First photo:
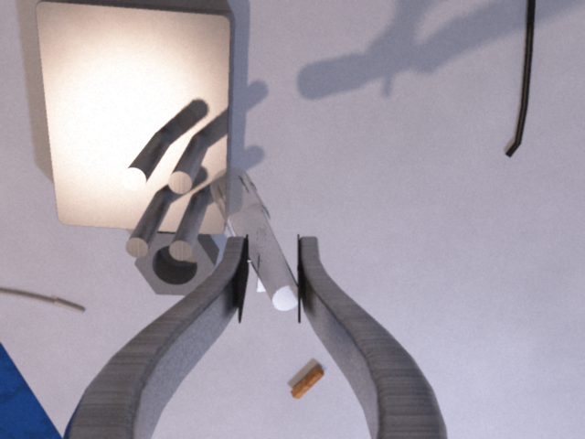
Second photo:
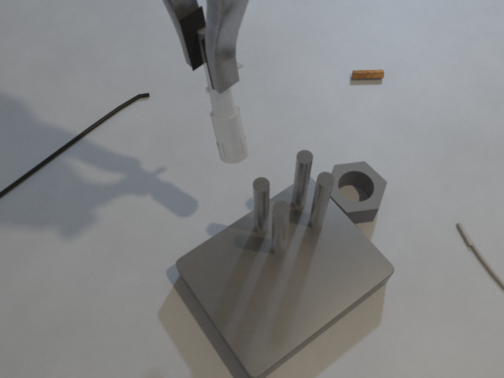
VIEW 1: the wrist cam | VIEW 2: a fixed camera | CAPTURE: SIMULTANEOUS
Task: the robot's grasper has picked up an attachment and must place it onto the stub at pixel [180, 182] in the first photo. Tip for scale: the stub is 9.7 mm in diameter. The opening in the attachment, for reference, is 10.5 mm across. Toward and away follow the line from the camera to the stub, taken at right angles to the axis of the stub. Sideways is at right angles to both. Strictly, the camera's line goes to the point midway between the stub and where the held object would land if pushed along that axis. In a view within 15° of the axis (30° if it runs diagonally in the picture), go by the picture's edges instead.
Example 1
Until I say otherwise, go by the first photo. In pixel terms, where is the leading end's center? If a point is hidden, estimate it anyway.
(230, 185)
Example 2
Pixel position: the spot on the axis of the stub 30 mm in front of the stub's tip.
(165, 213)
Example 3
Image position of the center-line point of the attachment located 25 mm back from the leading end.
(246, 216)
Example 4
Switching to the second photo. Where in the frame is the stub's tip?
(261, 184)
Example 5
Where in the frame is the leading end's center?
(234, 154)
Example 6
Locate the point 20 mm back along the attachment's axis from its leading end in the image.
(227, 125)
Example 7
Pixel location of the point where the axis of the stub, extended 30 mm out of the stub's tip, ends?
(261, 154)
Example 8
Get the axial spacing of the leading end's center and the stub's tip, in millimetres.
7.5
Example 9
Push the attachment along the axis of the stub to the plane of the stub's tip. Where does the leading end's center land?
(234, 161)
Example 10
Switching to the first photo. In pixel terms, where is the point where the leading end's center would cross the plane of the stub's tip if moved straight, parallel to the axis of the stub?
(232, 178)
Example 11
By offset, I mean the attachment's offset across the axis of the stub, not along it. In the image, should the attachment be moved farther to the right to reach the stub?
No
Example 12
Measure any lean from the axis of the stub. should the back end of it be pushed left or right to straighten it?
left
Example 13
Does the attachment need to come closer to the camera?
No.
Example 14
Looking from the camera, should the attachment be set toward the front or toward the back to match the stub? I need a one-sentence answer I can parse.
It should be set toward the back.
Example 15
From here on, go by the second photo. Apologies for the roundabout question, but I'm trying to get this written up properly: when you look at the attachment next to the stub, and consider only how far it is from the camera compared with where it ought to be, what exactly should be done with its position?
Move it closer to the camera
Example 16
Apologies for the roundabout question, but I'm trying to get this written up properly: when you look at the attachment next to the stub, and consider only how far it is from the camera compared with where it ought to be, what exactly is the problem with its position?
It's too far from the camera
